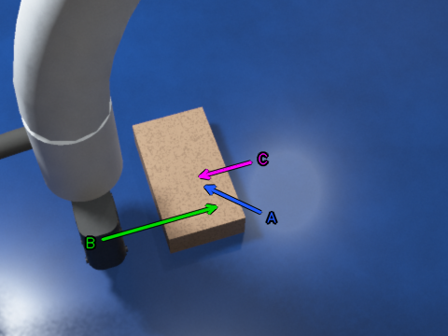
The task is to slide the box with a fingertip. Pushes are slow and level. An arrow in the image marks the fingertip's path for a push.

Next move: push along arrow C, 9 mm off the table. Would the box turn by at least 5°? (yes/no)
no
